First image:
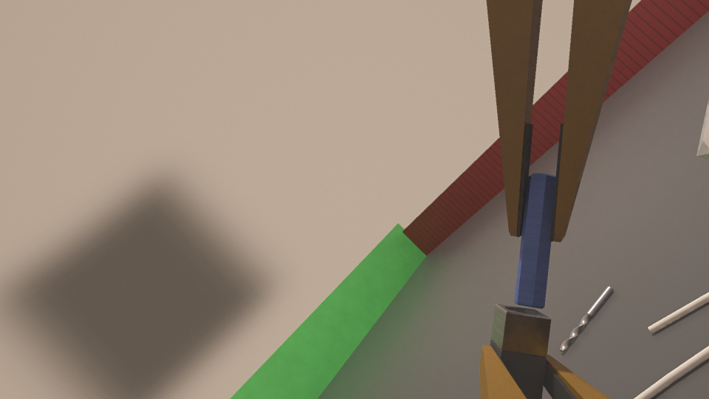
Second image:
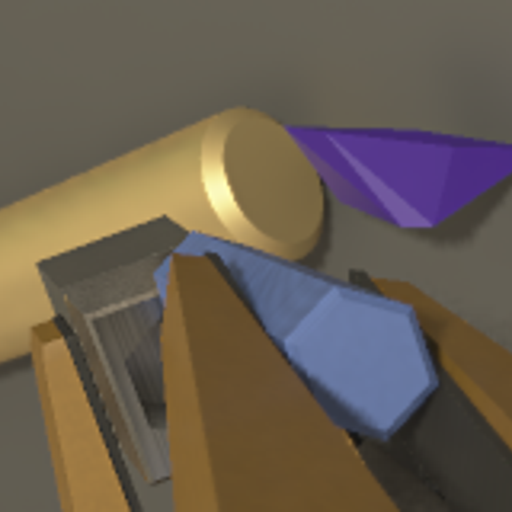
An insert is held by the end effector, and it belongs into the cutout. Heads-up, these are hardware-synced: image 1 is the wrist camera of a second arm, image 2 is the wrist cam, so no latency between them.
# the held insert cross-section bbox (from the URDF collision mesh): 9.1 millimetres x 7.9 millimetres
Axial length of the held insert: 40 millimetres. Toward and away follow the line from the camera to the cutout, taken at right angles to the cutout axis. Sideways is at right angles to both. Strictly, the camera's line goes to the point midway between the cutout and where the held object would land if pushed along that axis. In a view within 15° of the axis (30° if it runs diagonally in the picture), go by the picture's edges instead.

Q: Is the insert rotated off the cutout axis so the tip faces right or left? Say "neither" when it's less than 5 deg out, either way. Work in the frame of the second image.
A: neither
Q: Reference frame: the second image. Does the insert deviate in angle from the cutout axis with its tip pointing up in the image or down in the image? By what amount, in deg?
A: Down, 5 deg
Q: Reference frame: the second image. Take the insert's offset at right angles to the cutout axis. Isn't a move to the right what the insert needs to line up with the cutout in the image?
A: No
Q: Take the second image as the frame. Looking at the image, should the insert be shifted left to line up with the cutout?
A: Yes
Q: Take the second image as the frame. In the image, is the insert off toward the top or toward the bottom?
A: Top
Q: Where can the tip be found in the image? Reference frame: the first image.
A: [528, 306]
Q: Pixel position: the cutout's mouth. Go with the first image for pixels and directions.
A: [521, 310]
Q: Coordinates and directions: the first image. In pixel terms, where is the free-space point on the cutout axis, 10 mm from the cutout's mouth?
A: [526, 276]
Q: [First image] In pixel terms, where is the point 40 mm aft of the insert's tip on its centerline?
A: [542, 177]
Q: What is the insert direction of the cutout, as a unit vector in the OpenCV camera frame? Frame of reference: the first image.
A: [-0.14, 0.99, -0.04]
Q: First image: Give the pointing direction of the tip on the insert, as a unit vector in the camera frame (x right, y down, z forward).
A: [-0.15, 0.98, -0.12]
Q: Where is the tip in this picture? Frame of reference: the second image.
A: [210, 288]
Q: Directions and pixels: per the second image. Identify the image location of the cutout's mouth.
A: [192, 374]
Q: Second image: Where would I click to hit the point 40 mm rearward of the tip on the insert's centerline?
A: [361, 363]
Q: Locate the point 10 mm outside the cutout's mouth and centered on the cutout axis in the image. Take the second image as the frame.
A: [225, 406]
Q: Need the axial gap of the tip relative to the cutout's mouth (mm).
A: 0.7 mm
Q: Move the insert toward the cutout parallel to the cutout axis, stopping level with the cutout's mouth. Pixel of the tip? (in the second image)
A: [207, 286]
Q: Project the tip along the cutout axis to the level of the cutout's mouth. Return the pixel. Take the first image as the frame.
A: [528, 308]
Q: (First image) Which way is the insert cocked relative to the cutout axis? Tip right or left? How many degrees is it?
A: Right, 1 deg
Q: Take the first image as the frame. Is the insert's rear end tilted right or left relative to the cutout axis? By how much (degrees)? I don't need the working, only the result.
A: Left, 1 deg
